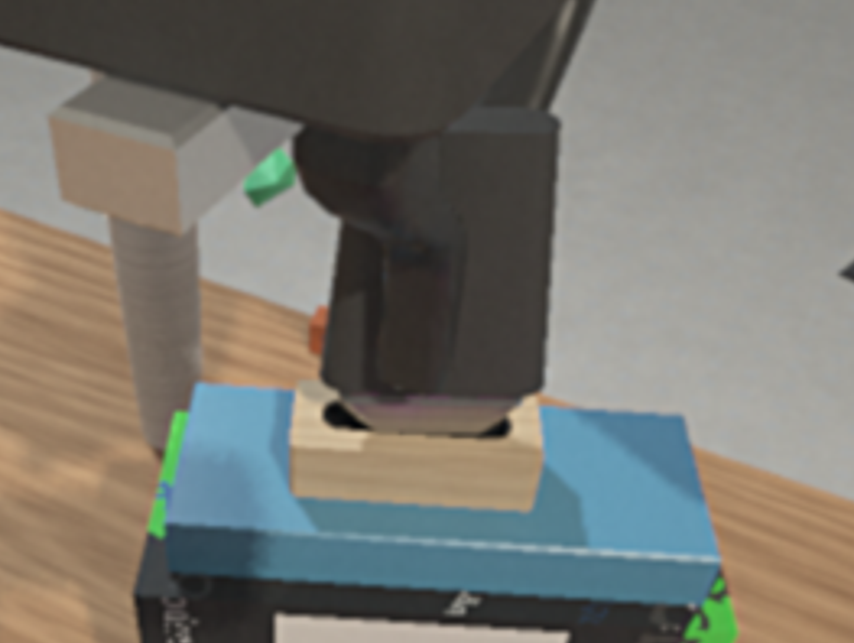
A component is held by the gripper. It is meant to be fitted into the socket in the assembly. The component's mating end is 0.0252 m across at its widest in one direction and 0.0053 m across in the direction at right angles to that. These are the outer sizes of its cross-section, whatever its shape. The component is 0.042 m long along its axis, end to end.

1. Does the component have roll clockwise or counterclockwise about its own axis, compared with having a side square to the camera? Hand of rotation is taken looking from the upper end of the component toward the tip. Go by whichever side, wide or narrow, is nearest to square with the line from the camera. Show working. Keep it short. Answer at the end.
Across its tip, its midline runs from [370, 424] to [483, 427]
Square to the camera, that would run from [370, 420] to [484, 431]
So it's rolled about 7° counterclockwise
Final answer: counterclockwise
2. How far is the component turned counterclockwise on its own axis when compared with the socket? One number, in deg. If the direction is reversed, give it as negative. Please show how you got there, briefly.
Across its tip, its midline runs from [370, 424] to [483, 427]
Matched to the socket, that would run from [370, 423] to [484, 429]
So it's rolled about 3° counterclockwise
Final answer: 3
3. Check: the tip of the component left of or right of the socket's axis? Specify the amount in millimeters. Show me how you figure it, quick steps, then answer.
Tip at [427, 426], socket at [417, 419]
Gap along the axis ≈ 0.3 mm
Pushed straight in, it lands at [427, 427]
Its miss has a component of 10.8 px right
Scale that way ≈ 7.17 px/mm
Offset = 10.8 / 7.17 = 1.5 mm
Final answer: right, 1.5 mm
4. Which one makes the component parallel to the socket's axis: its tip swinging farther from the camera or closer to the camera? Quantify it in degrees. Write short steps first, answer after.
If it were straight, the component would be seen about 51° from end-on
It's seen about 54° from end-on
Its upper end leans 54 - 51 = 3° farther from the camera, so its tip points closer to the camera
Final answer: farther, 3°
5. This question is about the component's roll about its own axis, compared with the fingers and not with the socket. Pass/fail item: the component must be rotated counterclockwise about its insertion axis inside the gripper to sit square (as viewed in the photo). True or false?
False
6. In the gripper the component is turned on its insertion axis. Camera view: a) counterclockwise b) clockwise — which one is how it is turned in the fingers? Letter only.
a
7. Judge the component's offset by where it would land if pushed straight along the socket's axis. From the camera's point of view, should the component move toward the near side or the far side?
Toward the far side.
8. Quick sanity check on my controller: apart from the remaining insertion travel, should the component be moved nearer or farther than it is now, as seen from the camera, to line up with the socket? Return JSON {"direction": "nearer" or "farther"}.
{"direction": "farther"}
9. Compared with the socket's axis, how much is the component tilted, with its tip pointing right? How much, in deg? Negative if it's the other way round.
1
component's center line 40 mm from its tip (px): [455, 139]
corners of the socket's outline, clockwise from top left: [327, 400], [507, 412], [509, 438], [324, 426]
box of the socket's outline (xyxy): [324, 400, 509, 438]
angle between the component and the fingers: 4°
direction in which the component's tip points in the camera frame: [-0.04, 0.72, 0.69]
